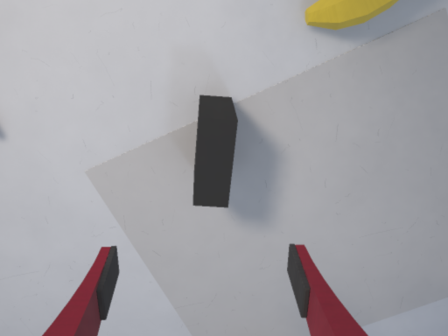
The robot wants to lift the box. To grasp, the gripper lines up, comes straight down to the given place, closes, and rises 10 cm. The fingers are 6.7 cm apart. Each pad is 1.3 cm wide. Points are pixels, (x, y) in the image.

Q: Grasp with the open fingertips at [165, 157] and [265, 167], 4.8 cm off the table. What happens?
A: It's held firmly, and lifts cleanly.
